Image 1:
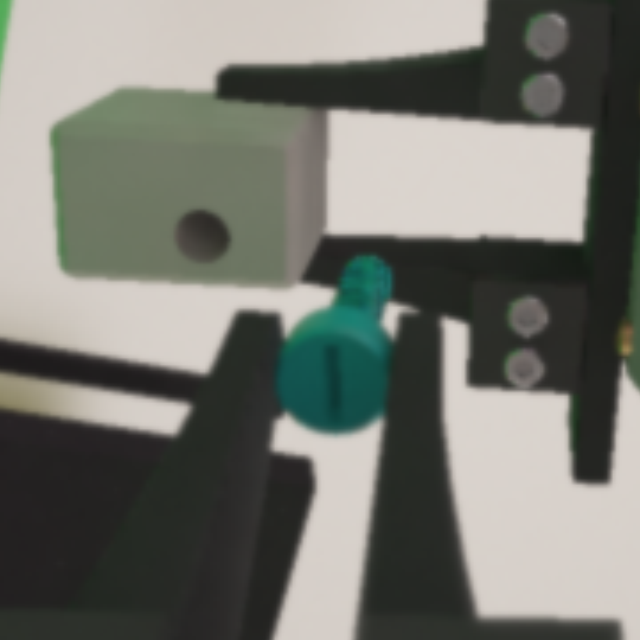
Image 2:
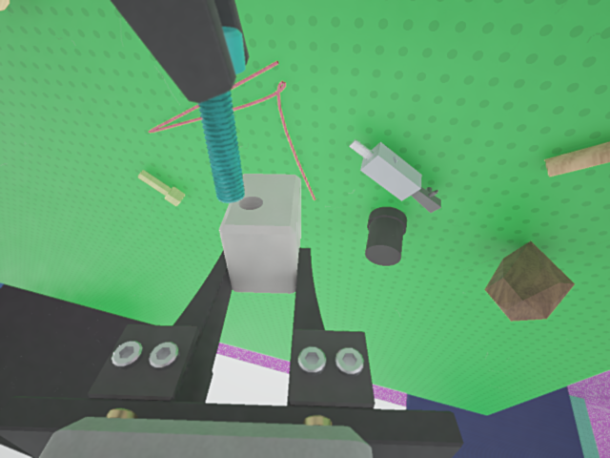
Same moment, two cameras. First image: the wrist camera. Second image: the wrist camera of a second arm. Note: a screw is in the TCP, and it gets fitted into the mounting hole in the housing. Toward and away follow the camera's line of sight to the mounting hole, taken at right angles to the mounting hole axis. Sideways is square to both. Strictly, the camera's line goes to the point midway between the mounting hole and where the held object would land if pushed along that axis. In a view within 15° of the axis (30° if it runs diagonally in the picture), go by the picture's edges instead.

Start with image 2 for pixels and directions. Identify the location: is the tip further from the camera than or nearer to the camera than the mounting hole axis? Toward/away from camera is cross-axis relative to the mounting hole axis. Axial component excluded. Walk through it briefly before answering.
Image 2: tip at [231, 195], mounting hole at [251, 202]
Image 1: tip at [367, 279], mounting hole at [202, 237]
Let g be the gap along the axis, d the offset away from image 2's camera, and s the offset to the right in image 2
s ≈ -4.6 mm
In image 2 it looks 1.9 mm out along the axis: 0.83 g + 0.55 d + 0.02 s = 1.9
In image 1 it looks 17.7 mm across the axis (right is positive): -0.59 d - 0.8 s = 17.7
Solving: g = 18.1 mm, d = -23.8 mm
=> Nearer
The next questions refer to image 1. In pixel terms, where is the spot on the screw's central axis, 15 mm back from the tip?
[351, 326]
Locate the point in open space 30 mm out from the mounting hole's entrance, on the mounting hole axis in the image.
[133, 319]
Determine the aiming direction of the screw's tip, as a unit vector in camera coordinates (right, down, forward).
[0.03, -0.30, 0.95]
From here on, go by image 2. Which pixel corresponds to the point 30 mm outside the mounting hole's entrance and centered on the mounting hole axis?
[238, 101]
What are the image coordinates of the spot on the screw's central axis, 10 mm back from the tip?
[223, 151]
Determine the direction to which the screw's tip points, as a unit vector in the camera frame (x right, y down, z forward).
[-0.01, 0.78, 0.63]
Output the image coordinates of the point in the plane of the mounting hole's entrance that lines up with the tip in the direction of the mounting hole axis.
[241, 257]
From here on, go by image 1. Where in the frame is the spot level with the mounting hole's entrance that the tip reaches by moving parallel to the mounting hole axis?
[382, 234]
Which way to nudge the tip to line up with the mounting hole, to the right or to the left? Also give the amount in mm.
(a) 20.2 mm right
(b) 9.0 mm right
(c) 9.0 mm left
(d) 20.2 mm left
d
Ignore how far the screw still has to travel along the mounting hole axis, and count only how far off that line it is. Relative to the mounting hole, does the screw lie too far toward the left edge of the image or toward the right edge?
It lies too far toward the right edge.
